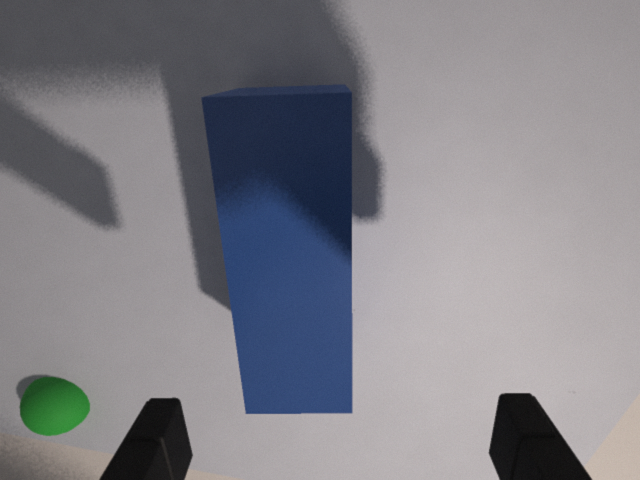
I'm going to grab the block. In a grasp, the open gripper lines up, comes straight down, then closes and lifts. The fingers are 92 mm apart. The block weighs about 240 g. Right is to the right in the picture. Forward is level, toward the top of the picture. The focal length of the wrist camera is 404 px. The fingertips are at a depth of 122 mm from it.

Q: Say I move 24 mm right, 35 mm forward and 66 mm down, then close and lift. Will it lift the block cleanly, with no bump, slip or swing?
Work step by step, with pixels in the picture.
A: Open fingertips: (283, 237) and (505, 231)
Their height above the table: 16 mm
Way in: a finger hits the block at (242, 250).
Answer: No.

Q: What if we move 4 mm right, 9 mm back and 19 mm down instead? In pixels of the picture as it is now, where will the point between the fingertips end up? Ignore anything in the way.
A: (347, 401)

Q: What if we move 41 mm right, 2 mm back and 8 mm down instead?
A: (467, 413)
